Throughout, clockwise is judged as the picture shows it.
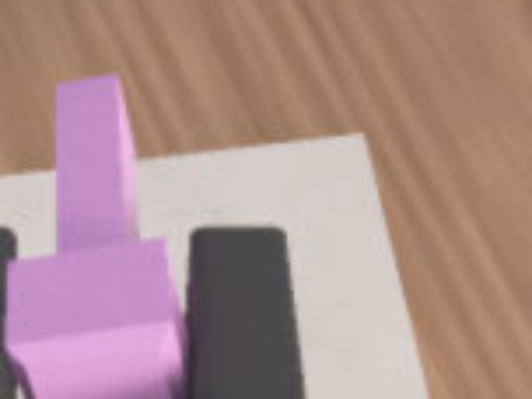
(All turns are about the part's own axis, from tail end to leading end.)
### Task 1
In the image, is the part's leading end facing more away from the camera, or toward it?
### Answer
Away

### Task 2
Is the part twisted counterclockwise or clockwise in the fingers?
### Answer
Counterclockwise
